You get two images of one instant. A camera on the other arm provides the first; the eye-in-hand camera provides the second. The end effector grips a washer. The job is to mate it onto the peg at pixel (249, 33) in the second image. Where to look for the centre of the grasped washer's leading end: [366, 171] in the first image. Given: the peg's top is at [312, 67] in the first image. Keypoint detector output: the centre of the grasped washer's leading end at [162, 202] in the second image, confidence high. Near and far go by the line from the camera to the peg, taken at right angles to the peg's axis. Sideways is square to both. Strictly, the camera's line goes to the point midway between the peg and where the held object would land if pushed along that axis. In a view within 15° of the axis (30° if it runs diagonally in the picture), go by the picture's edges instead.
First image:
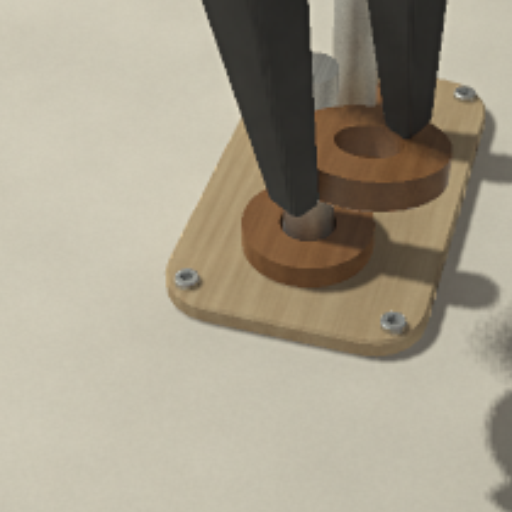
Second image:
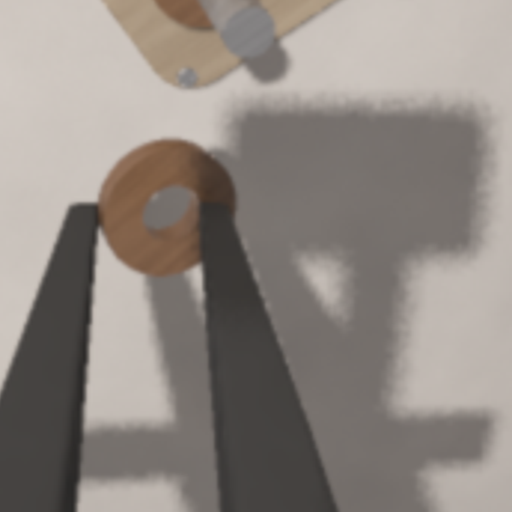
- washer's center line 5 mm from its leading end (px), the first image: [369, 143]
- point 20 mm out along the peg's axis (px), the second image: [282, 79]
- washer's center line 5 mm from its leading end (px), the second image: [171, 213]
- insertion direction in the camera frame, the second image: [-0.15, -0.49, 0.86]
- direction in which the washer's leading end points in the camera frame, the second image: [-0.31, -0.36, 0.88]
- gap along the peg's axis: 4.4 mm
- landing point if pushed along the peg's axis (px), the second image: [158, 189]
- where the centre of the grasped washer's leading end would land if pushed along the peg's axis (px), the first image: [365, 193]

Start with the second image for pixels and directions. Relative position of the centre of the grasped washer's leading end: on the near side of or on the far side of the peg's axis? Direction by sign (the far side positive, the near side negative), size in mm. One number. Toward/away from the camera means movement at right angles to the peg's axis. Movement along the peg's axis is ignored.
+21.7

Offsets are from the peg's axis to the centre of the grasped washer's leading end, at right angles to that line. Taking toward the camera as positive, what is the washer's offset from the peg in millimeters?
-21.7 mm

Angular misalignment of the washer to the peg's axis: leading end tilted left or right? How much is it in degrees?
left, 11°

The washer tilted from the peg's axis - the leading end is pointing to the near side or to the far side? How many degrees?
far side, 2°

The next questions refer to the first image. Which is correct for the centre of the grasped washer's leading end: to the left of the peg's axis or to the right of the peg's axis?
right

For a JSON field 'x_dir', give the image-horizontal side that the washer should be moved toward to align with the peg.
left
